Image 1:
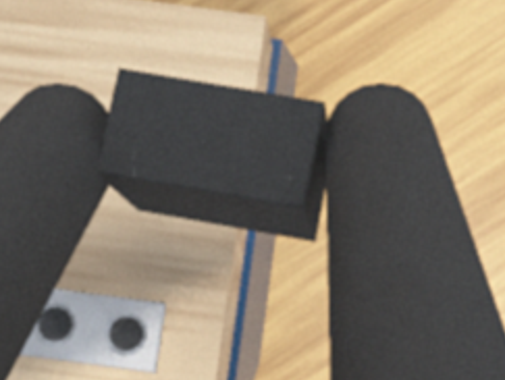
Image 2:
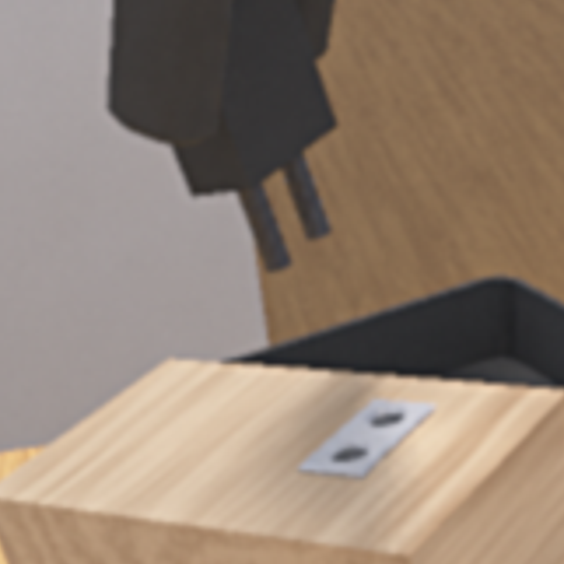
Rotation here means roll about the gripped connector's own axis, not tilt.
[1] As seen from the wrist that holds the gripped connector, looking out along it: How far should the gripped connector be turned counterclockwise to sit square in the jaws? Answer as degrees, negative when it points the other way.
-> 11
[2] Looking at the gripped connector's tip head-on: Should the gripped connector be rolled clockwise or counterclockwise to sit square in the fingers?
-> Clockwise
